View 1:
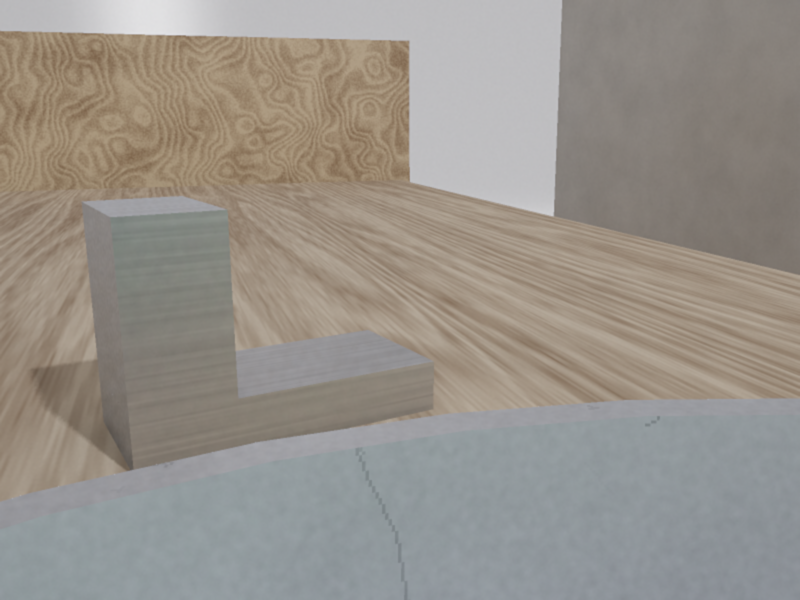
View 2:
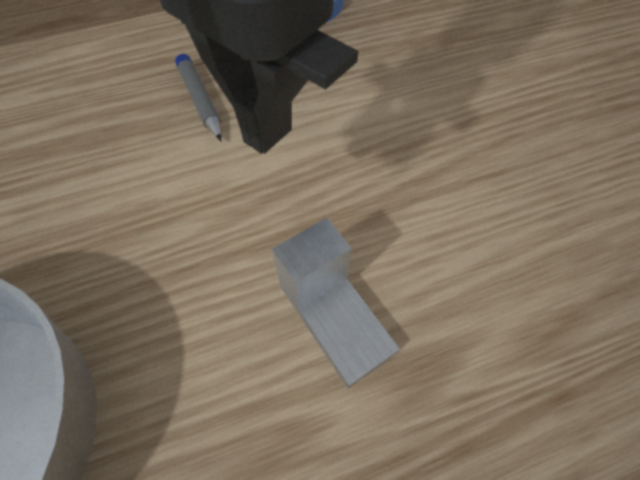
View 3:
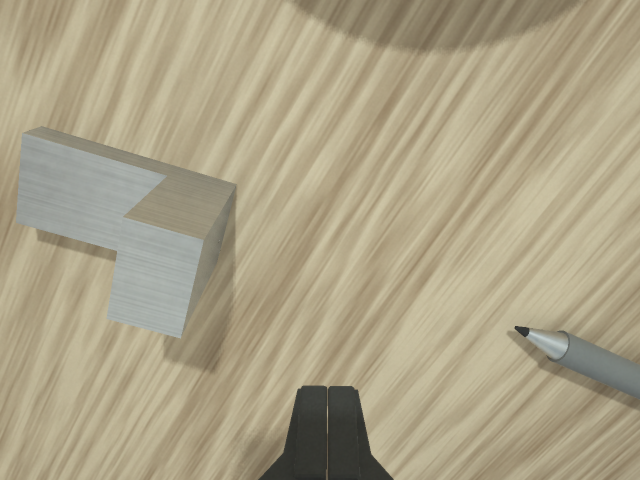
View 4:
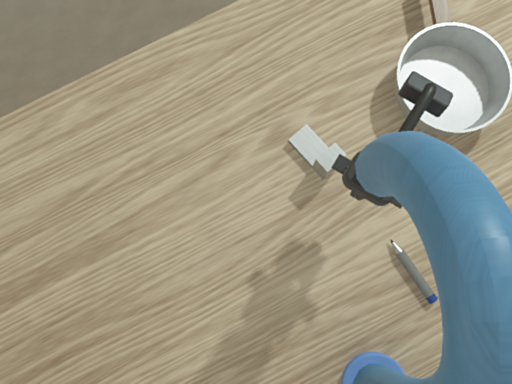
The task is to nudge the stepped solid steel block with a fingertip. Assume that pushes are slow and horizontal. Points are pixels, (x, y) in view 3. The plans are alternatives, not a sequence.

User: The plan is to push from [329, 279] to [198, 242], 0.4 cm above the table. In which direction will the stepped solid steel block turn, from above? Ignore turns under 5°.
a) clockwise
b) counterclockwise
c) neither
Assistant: a

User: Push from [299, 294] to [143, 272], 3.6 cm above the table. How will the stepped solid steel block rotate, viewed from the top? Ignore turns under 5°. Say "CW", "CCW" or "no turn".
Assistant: CW

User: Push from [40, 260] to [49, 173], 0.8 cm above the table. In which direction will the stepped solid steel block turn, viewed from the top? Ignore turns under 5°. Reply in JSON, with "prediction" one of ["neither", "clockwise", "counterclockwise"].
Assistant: {"prediction": "clockwise"}

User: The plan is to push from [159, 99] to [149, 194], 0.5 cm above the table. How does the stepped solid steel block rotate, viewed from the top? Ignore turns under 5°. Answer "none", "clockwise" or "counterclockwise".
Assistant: counterclockwise

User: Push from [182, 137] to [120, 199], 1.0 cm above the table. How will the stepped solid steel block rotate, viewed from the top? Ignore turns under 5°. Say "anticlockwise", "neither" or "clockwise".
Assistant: anticlockwise
